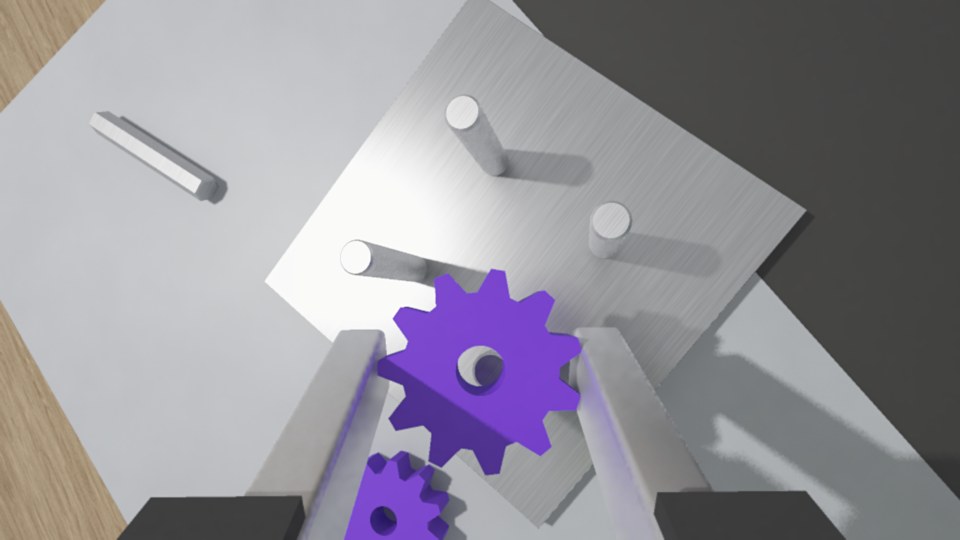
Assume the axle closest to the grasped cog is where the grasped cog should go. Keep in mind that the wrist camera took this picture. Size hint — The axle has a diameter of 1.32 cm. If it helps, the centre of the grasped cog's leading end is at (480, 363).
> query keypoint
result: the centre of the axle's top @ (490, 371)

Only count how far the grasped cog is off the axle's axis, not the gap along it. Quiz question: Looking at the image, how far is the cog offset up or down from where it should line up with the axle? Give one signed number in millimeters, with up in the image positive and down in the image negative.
+4.6 mm
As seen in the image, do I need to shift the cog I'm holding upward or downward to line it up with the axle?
downward
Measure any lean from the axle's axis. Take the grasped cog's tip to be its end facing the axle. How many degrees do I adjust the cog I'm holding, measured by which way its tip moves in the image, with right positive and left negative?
12.5°
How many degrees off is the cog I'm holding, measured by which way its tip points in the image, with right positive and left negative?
-12.5°
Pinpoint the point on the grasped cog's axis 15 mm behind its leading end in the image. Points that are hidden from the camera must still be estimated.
(480, 370)
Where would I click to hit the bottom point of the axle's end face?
(490, 388)
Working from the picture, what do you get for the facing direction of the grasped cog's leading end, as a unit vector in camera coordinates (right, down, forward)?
[-0.01, 0.03, 1.00]
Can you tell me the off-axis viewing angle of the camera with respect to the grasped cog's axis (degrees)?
7.4°
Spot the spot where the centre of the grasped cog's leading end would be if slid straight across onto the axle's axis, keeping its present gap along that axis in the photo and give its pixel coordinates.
(480, 379)
